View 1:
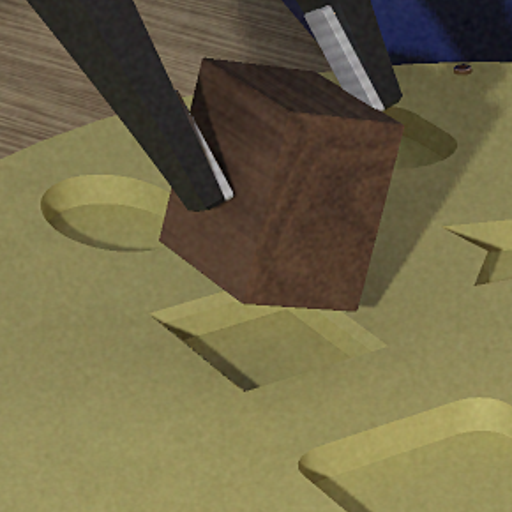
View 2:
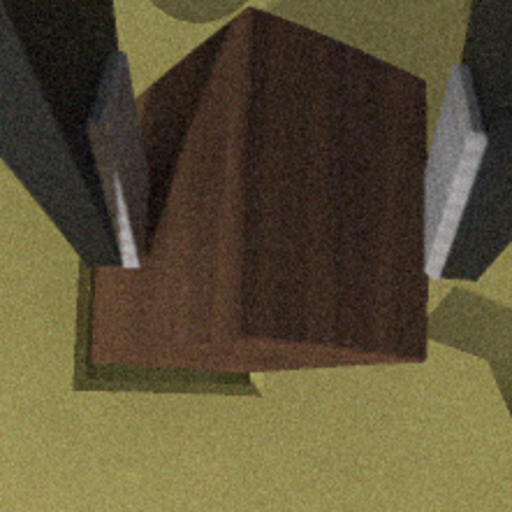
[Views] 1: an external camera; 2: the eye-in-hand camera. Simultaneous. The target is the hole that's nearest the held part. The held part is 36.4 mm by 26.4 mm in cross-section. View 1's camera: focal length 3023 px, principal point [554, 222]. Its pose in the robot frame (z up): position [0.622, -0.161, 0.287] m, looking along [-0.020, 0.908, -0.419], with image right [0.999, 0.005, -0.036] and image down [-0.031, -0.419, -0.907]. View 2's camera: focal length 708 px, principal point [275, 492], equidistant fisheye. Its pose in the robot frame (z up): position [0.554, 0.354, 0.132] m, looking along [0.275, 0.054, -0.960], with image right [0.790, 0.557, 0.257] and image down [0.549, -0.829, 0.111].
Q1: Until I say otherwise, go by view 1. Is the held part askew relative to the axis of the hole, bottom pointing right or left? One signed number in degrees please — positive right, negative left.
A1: -18.0
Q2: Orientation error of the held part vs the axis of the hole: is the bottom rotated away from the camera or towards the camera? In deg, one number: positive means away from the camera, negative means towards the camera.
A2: -9.5
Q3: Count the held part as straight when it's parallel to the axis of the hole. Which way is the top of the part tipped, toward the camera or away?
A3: away
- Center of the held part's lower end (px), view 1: [256, 276]
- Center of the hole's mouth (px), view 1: [266, 329]
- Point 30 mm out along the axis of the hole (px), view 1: [255, 193]
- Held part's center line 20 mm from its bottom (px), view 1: [280, 182]
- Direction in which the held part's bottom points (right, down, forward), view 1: [-0.25, 0.94, 0.22]
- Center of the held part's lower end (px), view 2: [178, 249]
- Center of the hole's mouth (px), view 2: [174, 268]
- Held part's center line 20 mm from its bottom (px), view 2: [249, 221]
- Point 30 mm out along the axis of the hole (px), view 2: [203, 223]
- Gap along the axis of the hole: 12 mm
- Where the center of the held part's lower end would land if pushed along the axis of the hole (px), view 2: [169, 265]
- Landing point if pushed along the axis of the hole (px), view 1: [261, 330]
